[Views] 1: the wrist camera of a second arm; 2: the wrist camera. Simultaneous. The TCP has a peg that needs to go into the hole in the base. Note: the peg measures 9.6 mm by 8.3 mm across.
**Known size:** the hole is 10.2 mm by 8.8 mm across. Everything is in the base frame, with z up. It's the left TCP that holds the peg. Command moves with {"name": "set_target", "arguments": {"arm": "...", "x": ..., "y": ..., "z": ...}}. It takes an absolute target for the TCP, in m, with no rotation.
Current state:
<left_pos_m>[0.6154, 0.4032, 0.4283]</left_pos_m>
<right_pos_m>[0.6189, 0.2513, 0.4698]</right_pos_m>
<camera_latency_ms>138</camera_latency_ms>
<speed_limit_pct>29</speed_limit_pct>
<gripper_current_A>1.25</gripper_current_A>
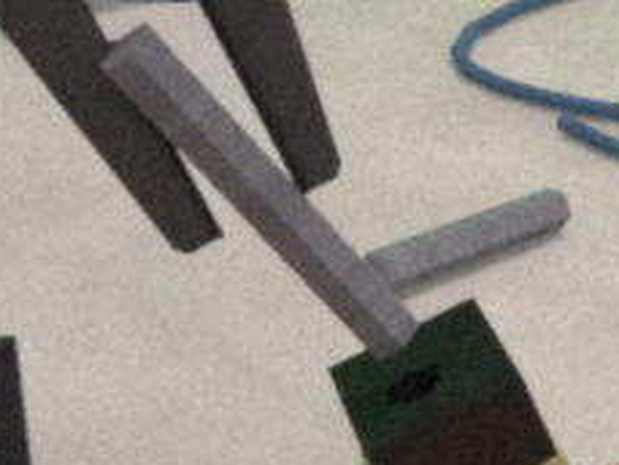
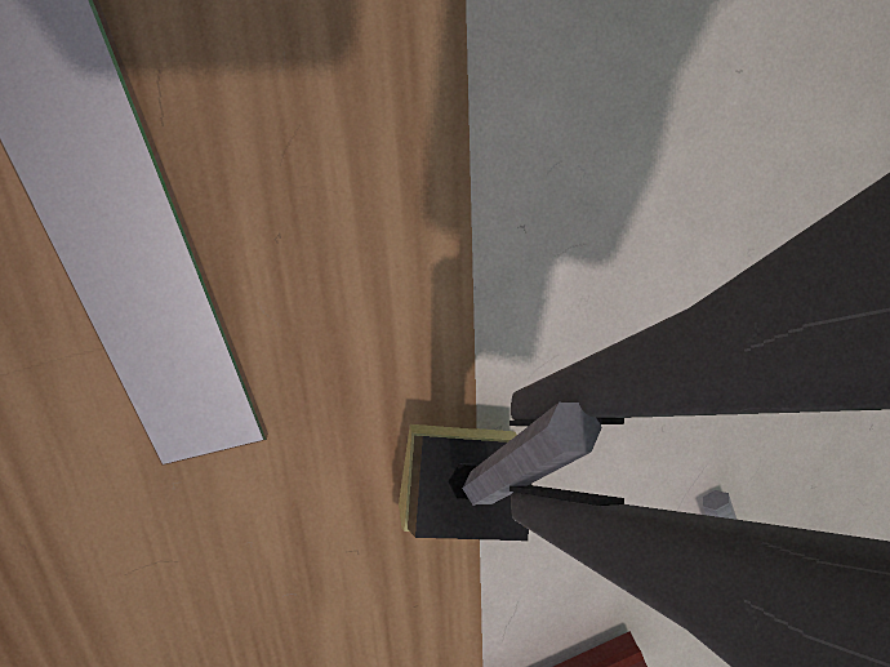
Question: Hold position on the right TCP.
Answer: {"name": "set_target", "arguments": {"arm": "right", "x": 0.6189, "y": 0.2513, "z": 0.4698}}
